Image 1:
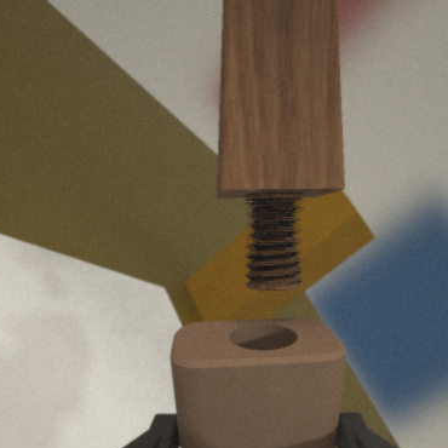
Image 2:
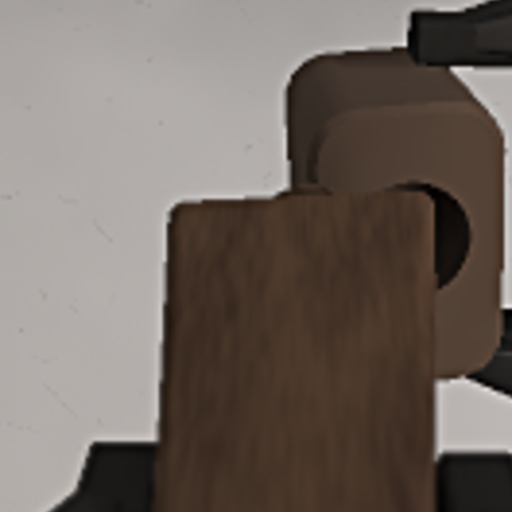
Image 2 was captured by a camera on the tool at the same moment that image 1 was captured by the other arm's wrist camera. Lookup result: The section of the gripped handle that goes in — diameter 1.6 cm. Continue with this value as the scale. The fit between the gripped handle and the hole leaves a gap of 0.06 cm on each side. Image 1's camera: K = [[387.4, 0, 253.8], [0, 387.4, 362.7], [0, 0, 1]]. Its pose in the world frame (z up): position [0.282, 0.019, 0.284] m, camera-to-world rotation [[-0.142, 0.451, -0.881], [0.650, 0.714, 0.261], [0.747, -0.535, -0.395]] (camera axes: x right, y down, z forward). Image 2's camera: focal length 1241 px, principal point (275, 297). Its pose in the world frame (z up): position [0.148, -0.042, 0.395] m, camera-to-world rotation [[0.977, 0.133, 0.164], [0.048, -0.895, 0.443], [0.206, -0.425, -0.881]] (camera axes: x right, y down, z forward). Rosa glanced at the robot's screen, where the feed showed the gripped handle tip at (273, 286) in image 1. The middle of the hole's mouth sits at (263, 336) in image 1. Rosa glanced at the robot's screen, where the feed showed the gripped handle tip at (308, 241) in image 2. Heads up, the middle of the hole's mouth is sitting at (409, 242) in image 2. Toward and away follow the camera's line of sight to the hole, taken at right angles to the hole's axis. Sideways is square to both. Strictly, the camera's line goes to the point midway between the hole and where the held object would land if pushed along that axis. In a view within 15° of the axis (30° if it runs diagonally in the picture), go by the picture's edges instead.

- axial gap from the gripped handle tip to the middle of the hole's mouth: 8 mm
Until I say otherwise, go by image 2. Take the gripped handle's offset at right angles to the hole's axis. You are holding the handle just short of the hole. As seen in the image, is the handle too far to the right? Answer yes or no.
No
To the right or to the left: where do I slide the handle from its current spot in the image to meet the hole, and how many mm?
To the right, 12 mm
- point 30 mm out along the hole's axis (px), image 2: (456, 336)
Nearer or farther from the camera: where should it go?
farther
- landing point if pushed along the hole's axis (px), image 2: (301, 218)
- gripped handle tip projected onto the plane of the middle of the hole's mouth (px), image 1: (273, 315)
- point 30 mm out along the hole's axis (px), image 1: (263, 207)
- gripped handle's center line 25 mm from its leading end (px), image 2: (306, 324)
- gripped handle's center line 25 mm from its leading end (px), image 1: (273, 187)
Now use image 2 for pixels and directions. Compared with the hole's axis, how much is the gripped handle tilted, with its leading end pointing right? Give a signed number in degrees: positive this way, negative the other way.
6
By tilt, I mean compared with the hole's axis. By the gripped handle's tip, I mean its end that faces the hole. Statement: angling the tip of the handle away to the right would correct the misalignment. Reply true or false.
false
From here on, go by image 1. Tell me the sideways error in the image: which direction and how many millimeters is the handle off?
Right, 3 mm
